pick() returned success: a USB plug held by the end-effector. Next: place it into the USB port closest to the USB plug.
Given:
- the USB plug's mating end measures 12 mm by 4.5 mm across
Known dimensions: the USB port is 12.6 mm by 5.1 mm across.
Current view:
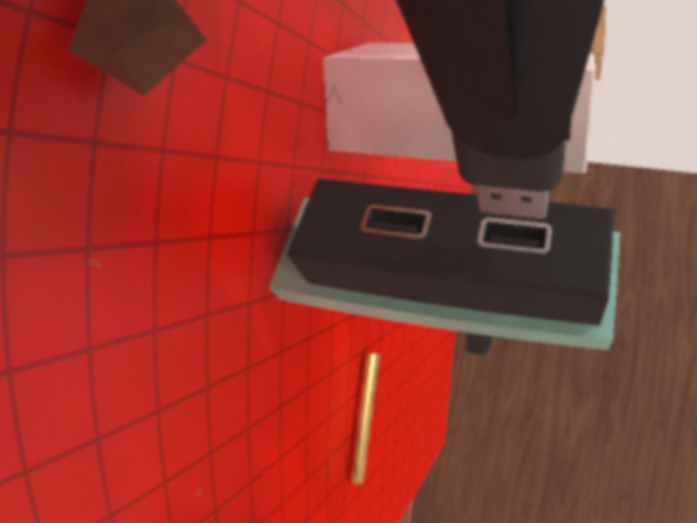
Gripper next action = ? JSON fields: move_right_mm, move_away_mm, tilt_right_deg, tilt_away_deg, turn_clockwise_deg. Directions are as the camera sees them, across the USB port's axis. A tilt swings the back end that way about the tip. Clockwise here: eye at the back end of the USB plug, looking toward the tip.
{"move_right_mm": -0.1, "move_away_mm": 0.0, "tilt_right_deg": 0, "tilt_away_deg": 0, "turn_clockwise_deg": 0}

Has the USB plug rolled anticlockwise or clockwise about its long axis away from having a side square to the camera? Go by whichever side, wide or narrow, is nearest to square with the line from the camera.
Clockwise

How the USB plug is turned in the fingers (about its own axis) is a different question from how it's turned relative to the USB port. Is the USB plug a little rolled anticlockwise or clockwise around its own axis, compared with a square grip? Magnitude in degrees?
2° anticlockwise
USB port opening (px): x=515, y=235
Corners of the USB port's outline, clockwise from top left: x=486, y=220, x=548, y=227, x=545, y=249, x=481, y=242
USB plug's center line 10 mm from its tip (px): x=512, y=172
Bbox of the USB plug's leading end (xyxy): [479, 192, 548, 219]
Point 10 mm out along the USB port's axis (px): x=513, y=207
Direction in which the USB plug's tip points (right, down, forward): [0.10, 0.57, 0.82]
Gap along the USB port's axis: 10.4 mm
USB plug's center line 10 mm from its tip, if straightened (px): x=512, y=172
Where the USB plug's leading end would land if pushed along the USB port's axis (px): x=515, y=235
